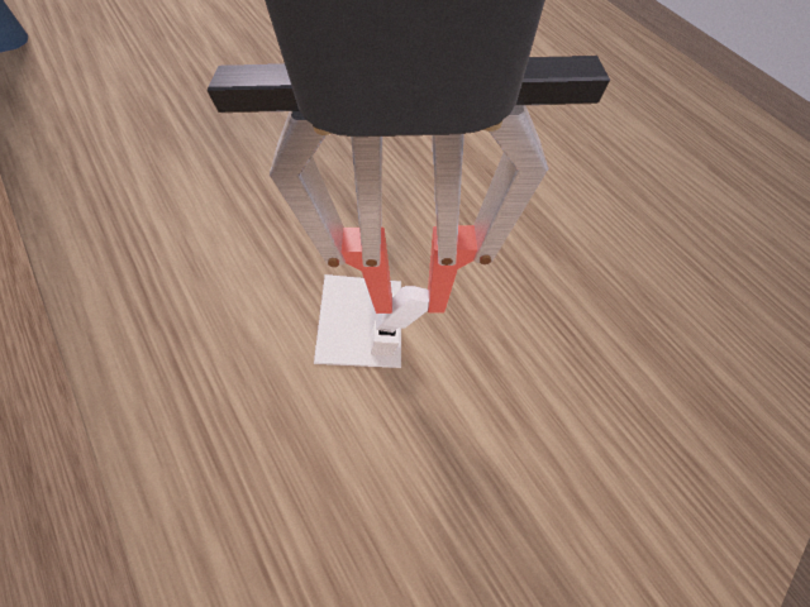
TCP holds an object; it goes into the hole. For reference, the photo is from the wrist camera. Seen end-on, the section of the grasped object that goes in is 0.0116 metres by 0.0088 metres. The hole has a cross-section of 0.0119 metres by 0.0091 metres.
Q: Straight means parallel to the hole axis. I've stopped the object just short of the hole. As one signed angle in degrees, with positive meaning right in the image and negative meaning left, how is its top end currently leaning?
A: 14.3°

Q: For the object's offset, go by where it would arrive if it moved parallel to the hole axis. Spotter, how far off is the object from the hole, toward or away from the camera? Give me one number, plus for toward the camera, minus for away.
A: +3.4 mm

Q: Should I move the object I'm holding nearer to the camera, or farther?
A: I should move it farther.

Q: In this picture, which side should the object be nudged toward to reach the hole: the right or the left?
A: It should be nudged toward the right.
